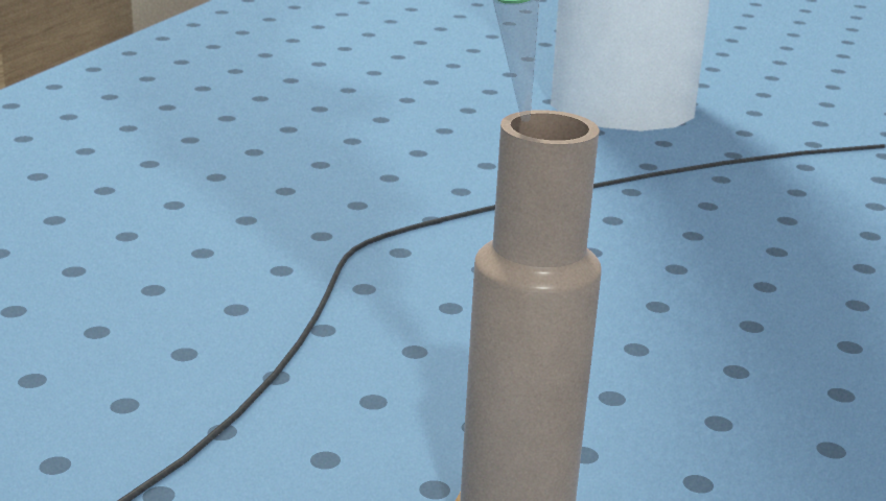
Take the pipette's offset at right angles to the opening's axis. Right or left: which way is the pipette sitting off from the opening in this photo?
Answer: left

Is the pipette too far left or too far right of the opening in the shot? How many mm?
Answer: Left, 5.4 mm

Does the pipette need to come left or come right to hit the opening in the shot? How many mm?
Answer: Right, 5.4 mm

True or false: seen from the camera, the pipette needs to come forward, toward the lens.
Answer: False

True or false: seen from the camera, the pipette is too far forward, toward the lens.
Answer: True

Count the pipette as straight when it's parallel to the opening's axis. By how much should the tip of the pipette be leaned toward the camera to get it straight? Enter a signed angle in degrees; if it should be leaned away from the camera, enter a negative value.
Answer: 7.3°

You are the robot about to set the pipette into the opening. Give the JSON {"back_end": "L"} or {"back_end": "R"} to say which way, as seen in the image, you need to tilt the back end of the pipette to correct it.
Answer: {"back_end": "R"}

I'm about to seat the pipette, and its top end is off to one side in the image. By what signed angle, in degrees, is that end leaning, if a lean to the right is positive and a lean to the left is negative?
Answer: -7.9°

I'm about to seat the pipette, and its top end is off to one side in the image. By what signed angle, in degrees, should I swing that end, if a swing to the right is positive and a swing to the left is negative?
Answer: 7.9°
